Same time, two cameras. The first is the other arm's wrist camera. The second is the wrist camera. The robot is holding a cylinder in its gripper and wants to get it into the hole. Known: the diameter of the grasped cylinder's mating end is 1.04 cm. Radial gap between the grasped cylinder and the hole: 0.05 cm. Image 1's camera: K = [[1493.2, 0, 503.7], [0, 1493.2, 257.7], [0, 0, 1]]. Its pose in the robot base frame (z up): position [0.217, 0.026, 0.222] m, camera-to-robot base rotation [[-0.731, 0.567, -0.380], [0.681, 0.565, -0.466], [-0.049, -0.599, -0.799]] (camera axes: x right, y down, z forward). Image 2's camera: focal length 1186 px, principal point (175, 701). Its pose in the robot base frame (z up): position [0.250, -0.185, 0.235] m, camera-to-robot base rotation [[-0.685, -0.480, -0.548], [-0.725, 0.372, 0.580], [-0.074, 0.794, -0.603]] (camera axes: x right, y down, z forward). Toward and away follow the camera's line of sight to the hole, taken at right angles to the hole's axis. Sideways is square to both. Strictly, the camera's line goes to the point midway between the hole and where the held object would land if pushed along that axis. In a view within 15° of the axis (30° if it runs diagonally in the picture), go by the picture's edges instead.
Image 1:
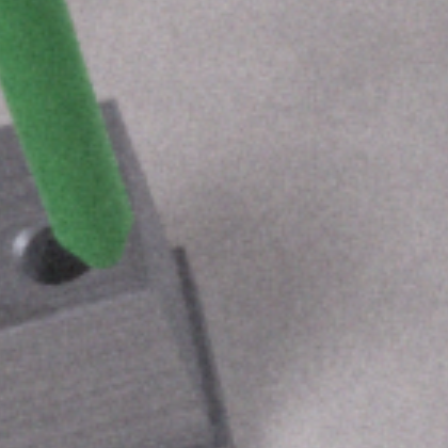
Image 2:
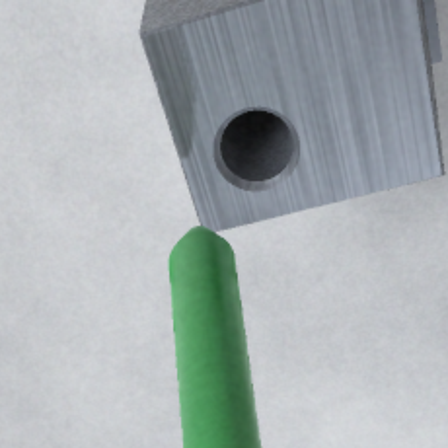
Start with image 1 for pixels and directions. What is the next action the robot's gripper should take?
Tilt the cylinder's rear end 3.6 deg to the left and 6.2 deg nearer to the camera, pivoting on its tip. Move the cylinder 5 mm to the left and 12 mm further from the camera. Then slide it straight in.
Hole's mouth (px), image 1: (58, 248)
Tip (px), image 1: (104, 256)
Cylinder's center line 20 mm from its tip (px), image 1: (67, 146)
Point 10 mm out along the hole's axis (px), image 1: (38, 204)
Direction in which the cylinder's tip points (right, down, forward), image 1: [0.04, 0.69, 0.72]
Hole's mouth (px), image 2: (256, 150)
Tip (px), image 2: (199, 239)
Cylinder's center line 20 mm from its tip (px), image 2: (207, 315)
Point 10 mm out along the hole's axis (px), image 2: (254, 184)
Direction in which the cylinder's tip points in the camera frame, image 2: [-0.05, -0.80, 0.60]
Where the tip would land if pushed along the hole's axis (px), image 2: (202, 210)
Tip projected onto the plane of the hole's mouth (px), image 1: (120, 292)
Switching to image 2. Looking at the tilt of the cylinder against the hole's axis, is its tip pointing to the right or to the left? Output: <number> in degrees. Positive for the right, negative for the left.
-7.1
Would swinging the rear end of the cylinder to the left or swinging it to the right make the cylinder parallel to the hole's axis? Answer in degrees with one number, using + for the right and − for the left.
-7.1
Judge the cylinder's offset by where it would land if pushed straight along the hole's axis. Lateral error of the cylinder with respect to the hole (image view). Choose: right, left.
Left
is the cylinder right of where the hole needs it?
no
